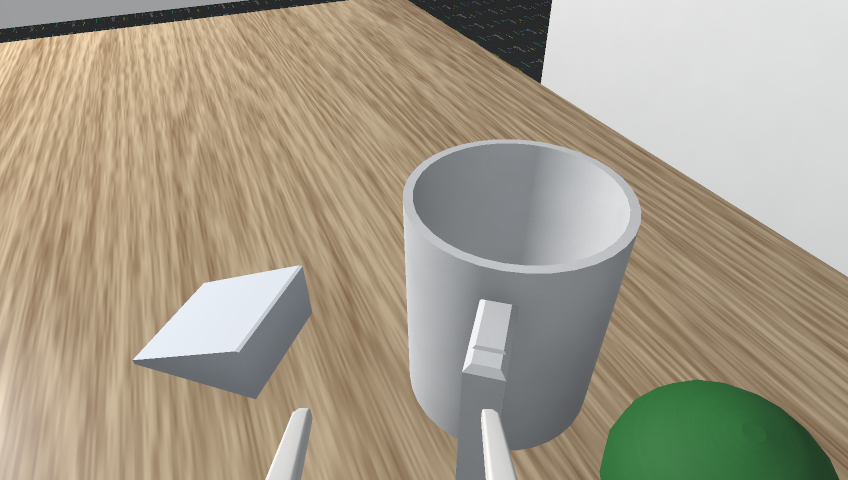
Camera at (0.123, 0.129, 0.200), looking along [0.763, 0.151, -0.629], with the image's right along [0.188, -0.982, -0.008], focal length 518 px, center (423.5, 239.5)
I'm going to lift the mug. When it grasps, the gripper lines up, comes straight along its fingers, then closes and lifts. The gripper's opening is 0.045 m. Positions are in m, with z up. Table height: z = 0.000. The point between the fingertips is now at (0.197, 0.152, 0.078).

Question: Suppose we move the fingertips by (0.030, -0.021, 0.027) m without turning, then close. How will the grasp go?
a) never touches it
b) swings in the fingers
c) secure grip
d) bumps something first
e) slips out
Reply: a

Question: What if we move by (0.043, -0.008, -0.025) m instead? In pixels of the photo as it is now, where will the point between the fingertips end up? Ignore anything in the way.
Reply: (448, 350)

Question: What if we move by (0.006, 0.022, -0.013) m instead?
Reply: (331, 409)

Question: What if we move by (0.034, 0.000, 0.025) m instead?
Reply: (419, 261)

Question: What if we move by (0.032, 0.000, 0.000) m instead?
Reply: (419, 324)

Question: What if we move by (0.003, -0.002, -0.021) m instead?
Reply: (409, 446)

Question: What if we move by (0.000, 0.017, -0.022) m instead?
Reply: (341, 446)
